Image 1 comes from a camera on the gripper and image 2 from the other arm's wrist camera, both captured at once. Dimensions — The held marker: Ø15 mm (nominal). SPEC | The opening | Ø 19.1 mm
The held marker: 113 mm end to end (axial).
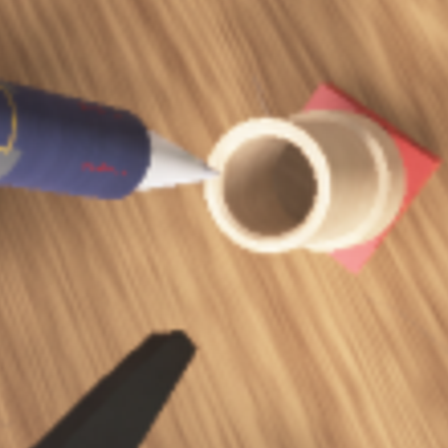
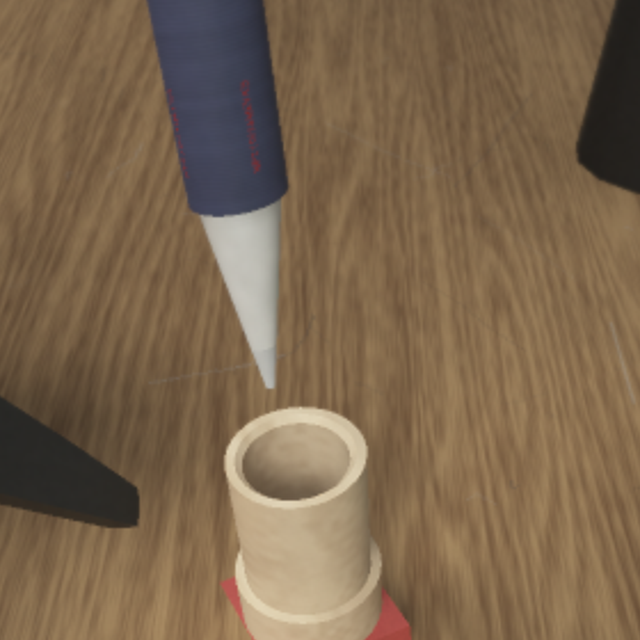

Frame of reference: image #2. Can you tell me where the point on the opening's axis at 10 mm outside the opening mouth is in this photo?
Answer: [290, 411]
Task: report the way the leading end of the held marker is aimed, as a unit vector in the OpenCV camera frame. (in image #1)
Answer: [0.63, 0.15, 0.76]
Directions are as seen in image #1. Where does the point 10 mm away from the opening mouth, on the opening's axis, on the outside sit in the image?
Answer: [245, 187]
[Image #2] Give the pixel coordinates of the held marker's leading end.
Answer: [270, 386]
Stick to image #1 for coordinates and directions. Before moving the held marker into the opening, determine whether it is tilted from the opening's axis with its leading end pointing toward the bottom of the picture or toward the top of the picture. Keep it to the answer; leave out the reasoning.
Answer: Down
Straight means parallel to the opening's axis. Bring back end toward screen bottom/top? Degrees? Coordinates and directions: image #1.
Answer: Toward screen bottom, 8°
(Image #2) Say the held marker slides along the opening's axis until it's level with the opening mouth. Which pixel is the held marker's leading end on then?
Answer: [277, 438]
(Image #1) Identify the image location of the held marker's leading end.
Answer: [215, 173]
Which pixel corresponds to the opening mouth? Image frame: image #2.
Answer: [295, 455]
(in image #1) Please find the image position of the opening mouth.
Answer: [266, 185]
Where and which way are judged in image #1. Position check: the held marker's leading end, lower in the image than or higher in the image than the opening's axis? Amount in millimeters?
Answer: 3.0 mm higher
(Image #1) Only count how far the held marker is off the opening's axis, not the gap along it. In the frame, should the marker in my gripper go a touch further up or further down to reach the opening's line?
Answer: down
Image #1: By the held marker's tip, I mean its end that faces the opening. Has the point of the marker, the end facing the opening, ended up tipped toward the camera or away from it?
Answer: Toward the camera
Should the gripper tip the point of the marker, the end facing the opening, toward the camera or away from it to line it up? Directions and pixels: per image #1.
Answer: Away from it
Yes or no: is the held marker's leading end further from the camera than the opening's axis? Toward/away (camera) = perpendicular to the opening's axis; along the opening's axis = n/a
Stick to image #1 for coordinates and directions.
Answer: Yes
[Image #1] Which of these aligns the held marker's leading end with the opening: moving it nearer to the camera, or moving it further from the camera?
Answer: Nearer
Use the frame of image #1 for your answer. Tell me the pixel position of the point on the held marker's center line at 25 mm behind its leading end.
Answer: [136, 158]
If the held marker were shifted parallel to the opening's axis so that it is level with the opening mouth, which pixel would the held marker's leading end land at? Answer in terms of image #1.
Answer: [240, 171]
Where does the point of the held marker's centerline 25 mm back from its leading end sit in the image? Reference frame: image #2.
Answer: [245, 239]
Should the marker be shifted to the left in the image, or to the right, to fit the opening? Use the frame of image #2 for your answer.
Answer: It should be shifted to the right.
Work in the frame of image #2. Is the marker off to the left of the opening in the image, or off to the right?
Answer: It's off to the left.
